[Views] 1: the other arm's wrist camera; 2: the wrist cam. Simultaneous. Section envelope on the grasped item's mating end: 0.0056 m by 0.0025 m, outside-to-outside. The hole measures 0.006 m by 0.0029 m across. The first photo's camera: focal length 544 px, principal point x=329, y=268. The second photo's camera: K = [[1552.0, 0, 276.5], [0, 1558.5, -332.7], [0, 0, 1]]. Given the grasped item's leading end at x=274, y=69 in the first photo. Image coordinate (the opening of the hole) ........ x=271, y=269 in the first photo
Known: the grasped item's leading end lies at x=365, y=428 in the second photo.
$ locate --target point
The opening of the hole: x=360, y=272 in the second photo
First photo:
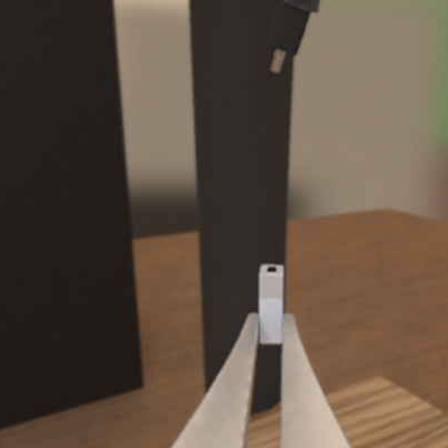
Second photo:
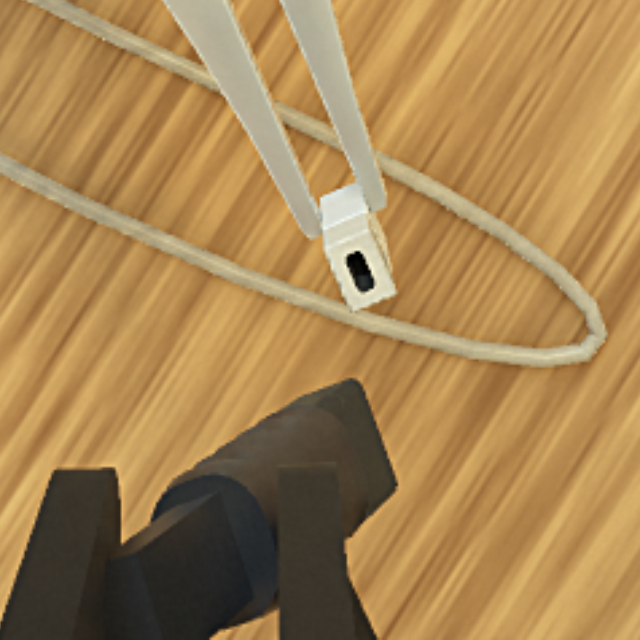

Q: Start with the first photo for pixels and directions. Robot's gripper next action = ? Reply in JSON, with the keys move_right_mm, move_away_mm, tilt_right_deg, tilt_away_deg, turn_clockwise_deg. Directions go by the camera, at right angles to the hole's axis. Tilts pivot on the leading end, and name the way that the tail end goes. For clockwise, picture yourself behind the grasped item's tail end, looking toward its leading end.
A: {"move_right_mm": -0.2, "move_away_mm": 5.7, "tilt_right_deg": -17, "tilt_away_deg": 18, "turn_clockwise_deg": 1}
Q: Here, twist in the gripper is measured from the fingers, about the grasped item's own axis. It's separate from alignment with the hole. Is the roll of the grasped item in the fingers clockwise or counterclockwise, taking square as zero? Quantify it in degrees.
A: counterclockwise, 22 degrees
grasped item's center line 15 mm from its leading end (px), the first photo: x=292, y=13
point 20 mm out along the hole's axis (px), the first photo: x=272, y=207
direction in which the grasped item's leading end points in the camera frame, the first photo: [-0.35, 0.78, 0.52]
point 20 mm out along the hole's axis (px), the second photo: x=368, y=327
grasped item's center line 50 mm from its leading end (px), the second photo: x=151, y=601
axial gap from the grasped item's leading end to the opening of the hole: 60 mm
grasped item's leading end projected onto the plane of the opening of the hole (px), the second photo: x=342, y=236
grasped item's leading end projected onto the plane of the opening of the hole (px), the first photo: x=272, y=274
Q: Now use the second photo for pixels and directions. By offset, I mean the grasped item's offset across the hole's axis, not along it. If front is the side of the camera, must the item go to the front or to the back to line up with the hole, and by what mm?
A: To the back, 5 mm.
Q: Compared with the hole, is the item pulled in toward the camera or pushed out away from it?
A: Pulled in
